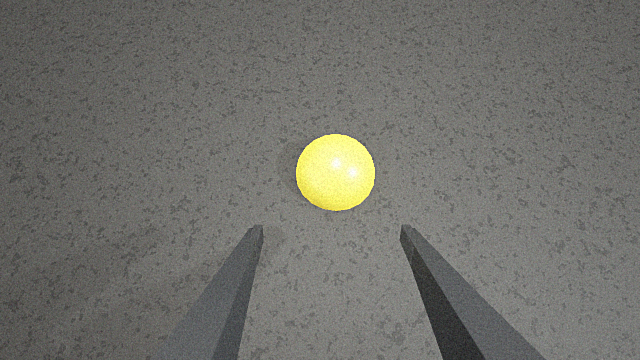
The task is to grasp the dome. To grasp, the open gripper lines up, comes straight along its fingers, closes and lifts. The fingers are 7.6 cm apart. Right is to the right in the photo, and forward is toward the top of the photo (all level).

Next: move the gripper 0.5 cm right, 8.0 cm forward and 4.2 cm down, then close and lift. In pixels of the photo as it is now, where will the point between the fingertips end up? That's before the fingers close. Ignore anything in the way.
(334, 149)

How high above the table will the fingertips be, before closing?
2.7 cm

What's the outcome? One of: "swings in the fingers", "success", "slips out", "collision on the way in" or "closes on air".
slips out

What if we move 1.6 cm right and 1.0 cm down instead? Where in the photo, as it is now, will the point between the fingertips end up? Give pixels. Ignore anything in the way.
(358, 237)

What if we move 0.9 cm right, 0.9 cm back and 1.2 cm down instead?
(346, 254)

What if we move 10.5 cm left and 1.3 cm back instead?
(134, 255)
